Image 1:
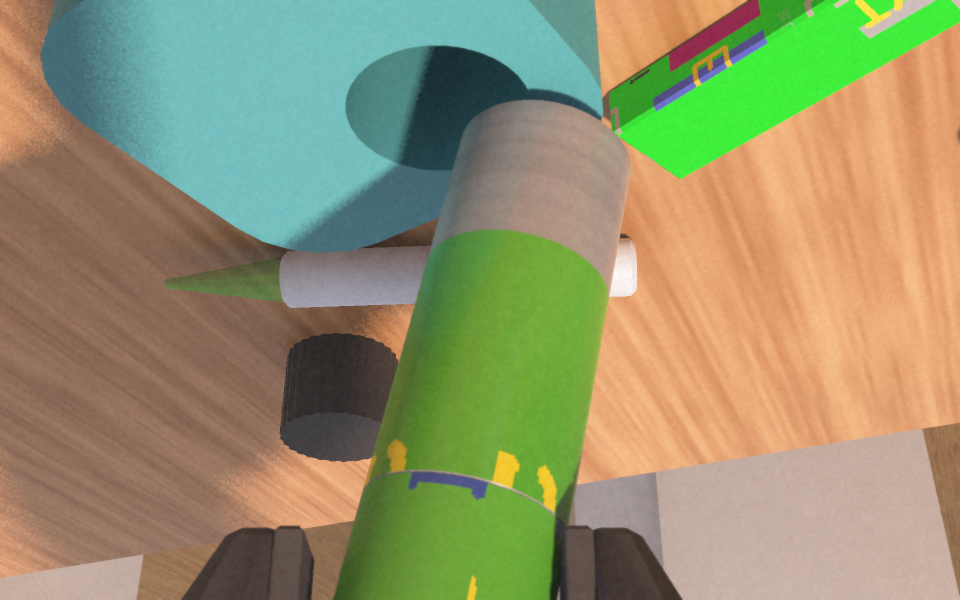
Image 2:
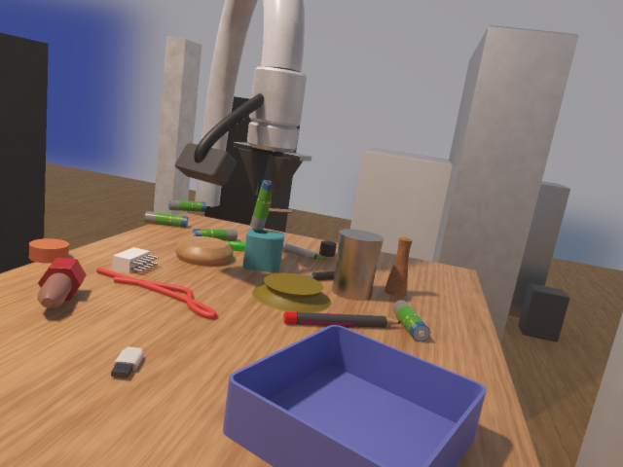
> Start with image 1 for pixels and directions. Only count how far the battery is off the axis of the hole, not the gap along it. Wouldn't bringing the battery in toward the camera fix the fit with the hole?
Yes
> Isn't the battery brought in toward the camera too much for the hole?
No
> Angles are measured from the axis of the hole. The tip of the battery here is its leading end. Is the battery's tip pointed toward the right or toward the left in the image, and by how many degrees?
Toward the right, 12°
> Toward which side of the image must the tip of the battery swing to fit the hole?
Left
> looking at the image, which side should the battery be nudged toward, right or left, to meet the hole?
left
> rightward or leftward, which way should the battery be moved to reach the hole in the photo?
leftward
